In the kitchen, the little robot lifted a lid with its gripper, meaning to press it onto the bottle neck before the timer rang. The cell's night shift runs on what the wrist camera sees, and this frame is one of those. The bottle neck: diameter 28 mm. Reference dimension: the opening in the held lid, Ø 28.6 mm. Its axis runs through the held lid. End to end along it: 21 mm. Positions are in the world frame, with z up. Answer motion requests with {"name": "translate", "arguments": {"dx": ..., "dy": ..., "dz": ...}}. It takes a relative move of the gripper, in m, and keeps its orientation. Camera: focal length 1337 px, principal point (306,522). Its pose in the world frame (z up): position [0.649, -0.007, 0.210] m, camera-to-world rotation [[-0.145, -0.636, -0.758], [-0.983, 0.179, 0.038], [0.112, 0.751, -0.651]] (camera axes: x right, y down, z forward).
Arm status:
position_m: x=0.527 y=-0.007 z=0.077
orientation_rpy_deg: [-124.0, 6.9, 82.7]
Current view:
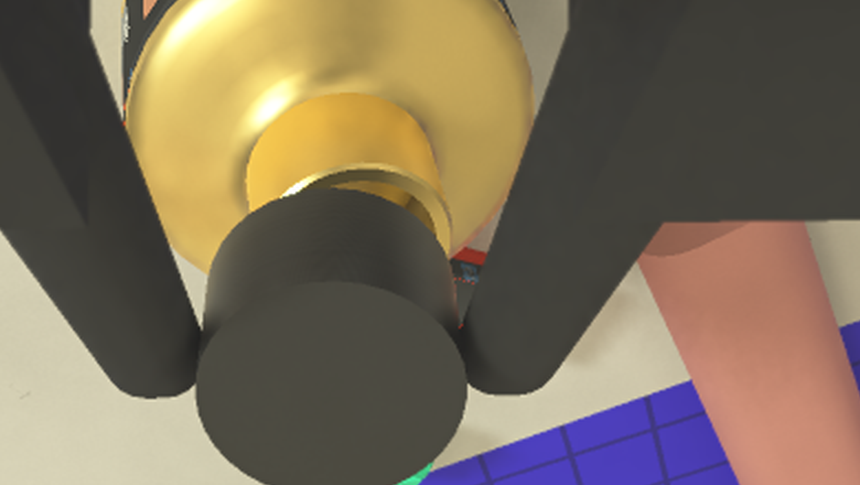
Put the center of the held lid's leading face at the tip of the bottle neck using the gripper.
{"name": "translate", "arguments": {"dx": -0.003, "dy": -0.005, "dz": -0.013}}
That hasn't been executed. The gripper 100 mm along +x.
{"name": "translate", "arguments": {"dx": 0.100, "dy": 0.000, "dz": 0.000}}
